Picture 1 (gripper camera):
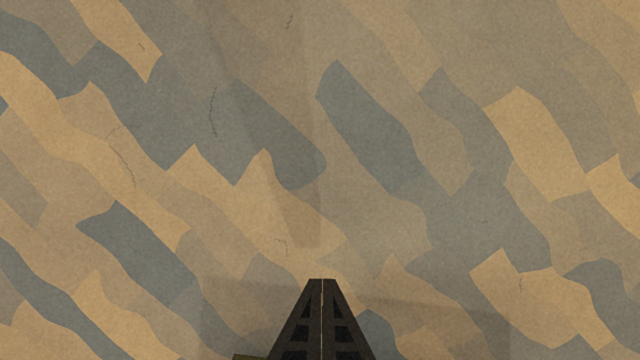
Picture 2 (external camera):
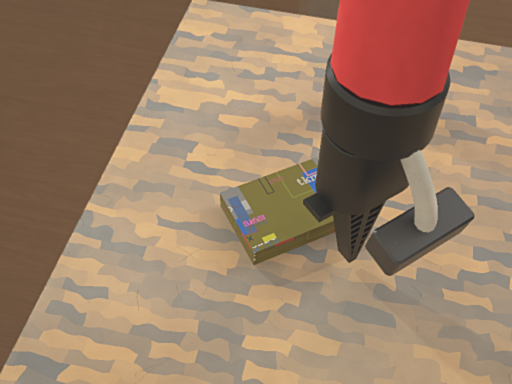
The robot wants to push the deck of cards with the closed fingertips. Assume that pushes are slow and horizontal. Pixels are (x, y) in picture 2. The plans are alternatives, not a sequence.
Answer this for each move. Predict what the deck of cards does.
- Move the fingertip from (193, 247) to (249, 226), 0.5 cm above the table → It slides along with almost no turn.
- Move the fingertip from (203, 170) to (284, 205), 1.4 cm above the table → It slides, and turns counterclockwise by about 10° (seen from above).
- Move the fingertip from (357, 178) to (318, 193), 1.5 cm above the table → It slides along with almost no turn.
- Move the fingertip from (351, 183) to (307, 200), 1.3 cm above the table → It slides along with almost no turn.
